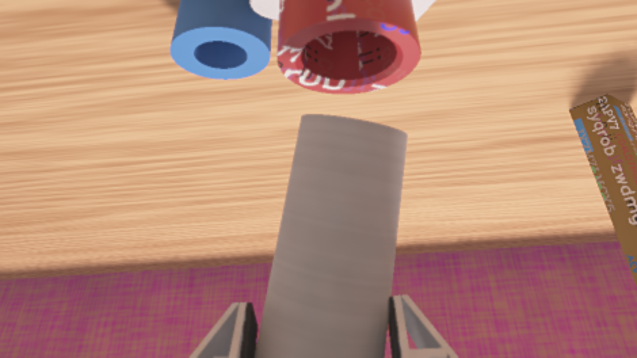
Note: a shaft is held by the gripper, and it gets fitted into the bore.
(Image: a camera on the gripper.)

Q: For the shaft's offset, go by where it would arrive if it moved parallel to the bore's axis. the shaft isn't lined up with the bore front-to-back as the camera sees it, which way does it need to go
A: back, away from the camera
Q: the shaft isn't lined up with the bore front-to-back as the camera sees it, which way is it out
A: forward, toward the camera
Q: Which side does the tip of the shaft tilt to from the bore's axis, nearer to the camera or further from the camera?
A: nearer
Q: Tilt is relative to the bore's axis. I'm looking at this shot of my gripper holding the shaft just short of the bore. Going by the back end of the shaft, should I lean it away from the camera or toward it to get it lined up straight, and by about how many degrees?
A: Toward the camera, 16°
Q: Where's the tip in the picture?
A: (353, 126)
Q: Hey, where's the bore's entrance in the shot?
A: (349, 61)
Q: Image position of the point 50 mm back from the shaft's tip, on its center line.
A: (321, 339)
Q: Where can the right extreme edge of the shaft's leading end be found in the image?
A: (407, 135)
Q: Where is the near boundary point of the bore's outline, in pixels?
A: (347, 34)
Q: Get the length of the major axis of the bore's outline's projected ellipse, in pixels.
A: 97 px
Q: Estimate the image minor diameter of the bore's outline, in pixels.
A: 50 px
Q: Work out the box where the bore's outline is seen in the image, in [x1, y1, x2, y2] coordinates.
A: [300, 33, 397, 84]
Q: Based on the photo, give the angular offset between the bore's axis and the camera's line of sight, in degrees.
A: 59 degrees
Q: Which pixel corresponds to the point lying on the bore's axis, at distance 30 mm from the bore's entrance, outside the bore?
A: (355, 156)
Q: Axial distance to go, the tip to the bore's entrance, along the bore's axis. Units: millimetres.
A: 23 mm
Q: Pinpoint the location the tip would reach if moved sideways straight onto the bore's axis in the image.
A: (353, 130)
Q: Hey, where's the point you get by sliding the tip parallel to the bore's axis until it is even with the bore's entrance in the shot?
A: (348, 57)
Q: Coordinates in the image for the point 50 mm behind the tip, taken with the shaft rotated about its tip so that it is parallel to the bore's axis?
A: (369, 351)
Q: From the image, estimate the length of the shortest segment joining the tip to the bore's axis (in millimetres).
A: 2 mm
